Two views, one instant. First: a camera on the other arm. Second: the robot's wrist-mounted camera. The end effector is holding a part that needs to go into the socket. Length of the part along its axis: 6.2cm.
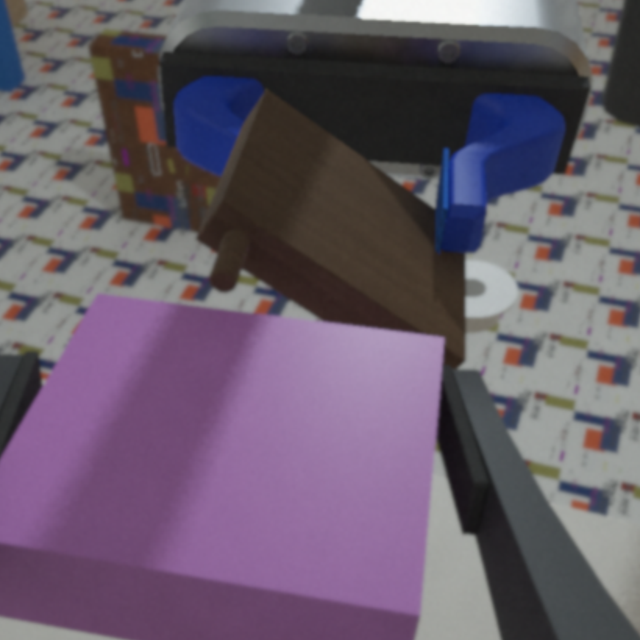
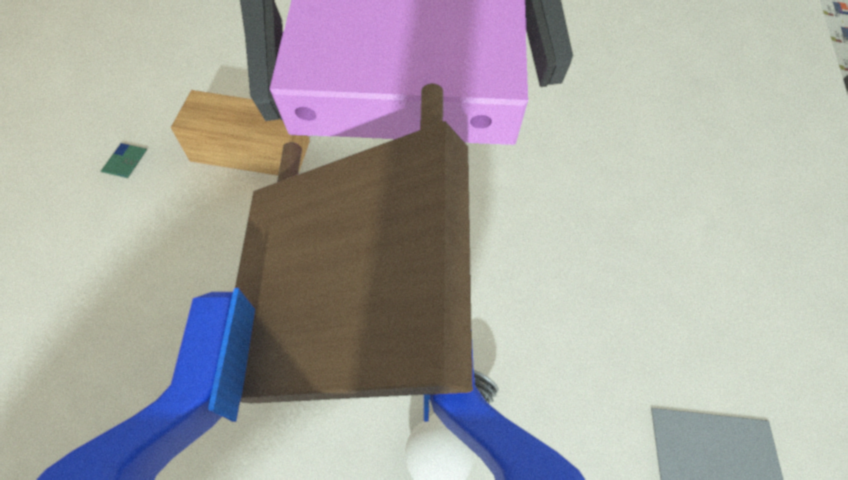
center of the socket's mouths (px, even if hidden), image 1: (274, 348)
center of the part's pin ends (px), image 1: (325, 347)
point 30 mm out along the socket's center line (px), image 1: (303, 255)
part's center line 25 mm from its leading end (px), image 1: (339, 268)
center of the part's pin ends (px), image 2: (356, 119)
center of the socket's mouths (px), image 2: (392, 117)
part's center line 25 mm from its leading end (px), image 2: (347, 214)
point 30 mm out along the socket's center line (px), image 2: (380, 232)
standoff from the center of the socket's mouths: 1.4 mm
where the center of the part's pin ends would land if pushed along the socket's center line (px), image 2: (357, 115)
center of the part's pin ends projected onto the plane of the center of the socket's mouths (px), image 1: (324, 352)
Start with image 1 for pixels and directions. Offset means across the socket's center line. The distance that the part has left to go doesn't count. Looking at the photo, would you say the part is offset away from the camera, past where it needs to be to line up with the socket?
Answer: No
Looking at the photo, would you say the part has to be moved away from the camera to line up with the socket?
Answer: Yes
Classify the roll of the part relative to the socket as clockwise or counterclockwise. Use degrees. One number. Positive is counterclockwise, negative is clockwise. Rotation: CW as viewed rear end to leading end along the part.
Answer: 32
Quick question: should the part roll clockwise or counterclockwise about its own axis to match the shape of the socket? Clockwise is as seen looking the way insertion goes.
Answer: clockwise
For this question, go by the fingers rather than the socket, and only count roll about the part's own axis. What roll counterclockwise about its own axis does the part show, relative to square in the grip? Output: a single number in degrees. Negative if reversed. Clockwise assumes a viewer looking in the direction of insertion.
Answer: 32
